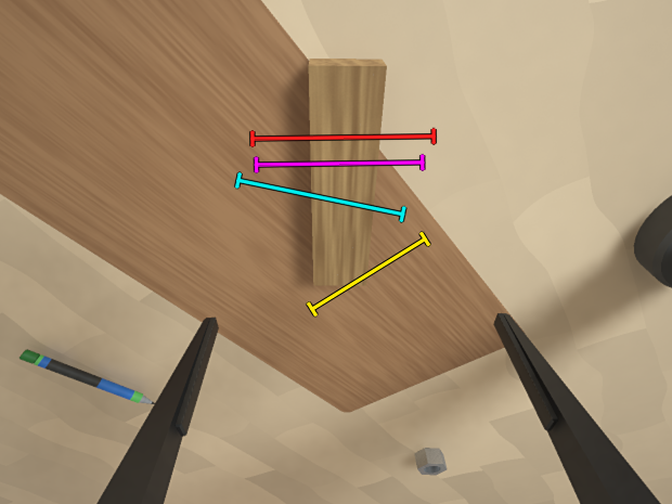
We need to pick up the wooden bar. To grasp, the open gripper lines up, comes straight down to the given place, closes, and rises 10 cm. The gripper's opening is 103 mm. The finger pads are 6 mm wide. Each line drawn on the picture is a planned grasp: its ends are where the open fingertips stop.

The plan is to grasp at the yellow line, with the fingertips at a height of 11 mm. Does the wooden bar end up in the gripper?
No.
